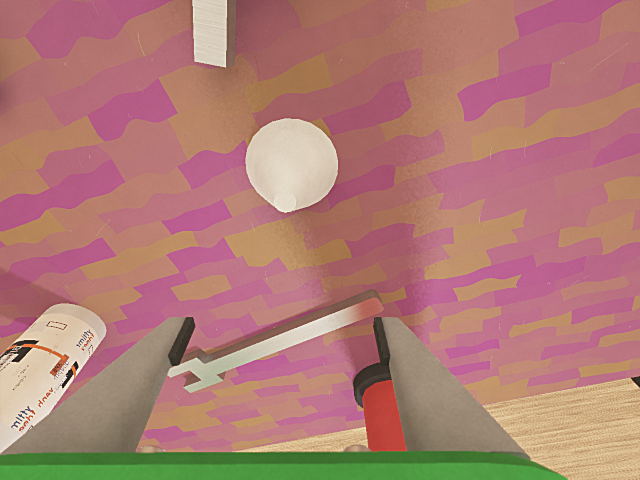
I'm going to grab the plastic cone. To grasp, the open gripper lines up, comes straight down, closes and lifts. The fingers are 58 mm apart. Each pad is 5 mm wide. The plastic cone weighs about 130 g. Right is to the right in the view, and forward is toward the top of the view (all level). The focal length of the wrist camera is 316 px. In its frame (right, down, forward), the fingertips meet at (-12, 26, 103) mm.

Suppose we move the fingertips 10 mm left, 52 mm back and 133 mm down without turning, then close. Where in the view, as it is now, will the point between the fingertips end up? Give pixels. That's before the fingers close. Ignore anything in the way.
(290, 240)

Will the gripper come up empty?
Yes

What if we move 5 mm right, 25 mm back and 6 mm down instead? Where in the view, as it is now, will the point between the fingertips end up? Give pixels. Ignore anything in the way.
(303, 355)

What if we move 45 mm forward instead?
(273, 191)
